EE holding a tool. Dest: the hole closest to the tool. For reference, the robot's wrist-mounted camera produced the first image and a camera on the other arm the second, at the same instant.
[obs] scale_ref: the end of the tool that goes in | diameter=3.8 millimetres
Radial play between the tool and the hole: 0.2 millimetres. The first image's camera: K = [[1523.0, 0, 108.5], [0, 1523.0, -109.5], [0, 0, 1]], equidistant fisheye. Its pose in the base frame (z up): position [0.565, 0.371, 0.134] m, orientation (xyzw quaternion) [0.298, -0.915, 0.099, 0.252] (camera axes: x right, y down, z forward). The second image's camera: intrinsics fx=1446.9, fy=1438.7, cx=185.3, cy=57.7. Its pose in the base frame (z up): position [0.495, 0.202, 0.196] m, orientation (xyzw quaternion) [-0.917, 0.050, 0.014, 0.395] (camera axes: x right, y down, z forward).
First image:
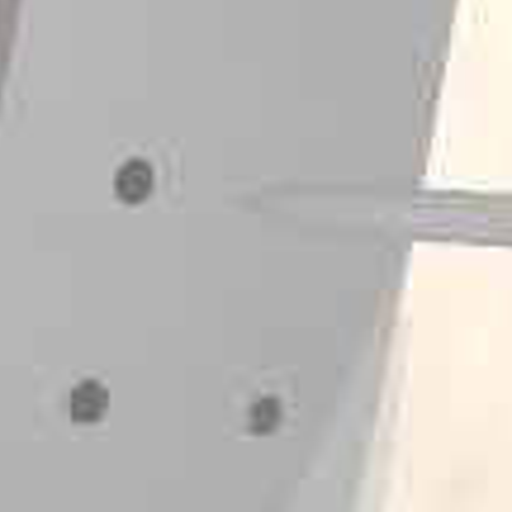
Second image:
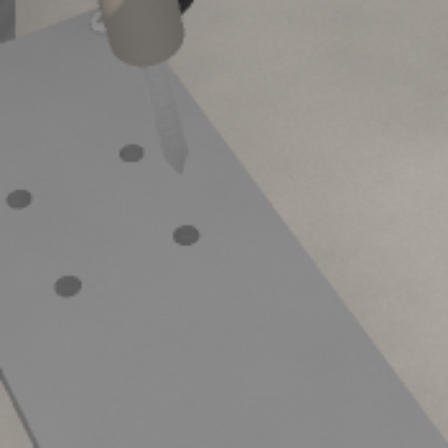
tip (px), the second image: [180, 172]
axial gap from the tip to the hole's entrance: 14.7 mm
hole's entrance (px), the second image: [186, 235]
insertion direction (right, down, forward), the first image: [-0.52, 0.03, 0.85]
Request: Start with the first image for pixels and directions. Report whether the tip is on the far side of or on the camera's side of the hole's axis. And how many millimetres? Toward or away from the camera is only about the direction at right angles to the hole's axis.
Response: camera's side, 0.1 mm
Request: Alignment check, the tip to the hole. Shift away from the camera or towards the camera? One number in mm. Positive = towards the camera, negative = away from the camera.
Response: -0.1
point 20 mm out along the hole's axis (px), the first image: [273, 214]
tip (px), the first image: [233, 203]
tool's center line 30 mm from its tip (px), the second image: [150, 50]
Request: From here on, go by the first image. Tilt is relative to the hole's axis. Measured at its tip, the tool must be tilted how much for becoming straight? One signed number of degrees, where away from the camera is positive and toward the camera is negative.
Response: +7°
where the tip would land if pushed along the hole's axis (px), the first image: [134, 180]
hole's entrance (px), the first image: [134, 181]
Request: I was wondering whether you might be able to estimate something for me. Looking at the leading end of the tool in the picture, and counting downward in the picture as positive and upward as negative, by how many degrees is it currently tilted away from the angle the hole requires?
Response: +6°
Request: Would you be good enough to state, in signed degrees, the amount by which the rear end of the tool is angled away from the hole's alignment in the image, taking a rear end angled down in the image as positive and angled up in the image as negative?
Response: -6°
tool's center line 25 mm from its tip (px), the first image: [488, 218]
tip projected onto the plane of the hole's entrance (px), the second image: [187, 235]
